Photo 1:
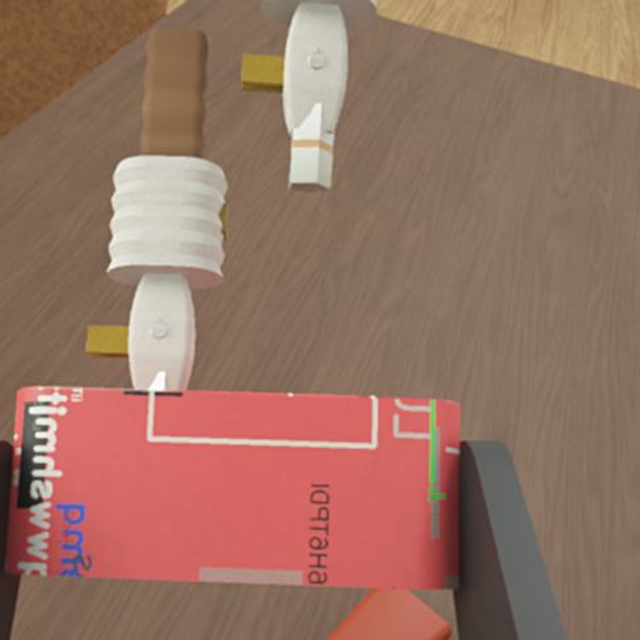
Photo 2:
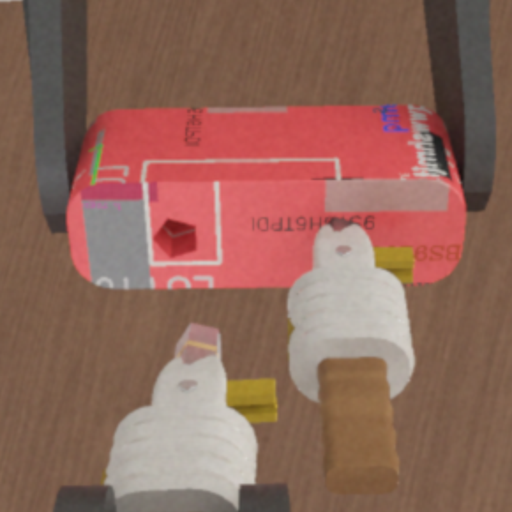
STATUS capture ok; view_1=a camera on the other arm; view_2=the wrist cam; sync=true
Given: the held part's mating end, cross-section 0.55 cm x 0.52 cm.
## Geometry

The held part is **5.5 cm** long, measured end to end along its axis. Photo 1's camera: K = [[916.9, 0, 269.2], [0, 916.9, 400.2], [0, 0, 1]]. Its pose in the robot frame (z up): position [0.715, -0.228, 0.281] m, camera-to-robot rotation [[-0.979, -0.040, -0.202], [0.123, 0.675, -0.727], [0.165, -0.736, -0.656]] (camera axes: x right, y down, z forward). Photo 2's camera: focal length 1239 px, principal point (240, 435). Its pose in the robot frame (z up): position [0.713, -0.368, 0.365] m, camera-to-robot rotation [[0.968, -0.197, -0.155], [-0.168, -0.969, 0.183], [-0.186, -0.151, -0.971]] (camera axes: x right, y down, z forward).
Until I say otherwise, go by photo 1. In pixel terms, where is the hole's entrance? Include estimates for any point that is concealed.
(336, 405)

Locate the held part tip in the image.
(307, 187)

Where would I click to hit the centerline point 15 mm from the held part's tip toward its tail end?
(314, 69)

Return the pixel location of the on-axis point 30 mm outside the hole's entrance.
(342, 176)

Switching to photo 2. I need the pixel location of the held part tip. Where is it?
(200, 342)

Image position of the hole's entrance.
(176, 238)

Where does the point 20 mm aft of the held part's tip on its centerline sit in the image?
(187, 434)

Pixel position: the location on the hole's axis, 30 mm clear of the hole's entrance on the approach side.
(163, 373)

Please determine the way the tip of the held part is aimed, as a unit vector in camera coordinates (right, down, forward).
[0.04, -0.55, 0.84]

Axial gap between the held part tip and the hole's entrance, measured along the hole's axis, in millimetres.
27.3 mm

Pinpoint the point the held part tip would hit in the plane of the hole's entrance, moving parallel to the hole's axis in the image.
(208, 221)

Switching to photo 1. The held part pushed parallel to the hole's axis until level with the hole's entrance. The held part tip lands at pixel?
(301, 401)

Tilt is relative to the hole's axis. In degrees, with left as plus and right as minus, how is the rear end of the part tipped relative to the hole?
-2°

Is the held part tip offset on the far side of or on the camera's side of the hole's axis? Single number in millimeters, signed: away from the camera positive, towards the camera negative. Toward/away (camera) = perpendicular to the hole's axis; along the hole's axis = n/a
-2.7

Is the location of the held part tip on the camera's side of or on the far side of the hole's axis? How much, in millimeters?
2.7 mm to the camera's side

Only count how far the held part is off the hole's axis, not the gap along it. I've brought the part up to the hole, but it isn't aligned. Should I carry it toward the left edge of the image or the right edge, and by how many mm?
The right edge, 4.4 mm

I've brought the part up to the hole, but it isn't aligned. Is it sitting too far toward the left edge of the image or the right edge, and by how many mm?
The left edge, 4.4 mm

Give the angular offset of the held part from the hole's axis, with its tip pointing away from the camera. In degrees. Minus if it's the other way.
7

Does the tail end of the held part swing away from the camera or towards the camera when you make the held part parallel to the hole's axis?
Away

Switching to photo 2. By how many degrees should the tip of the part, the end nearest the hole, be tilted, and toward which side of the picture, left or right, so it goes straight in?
2° to the left
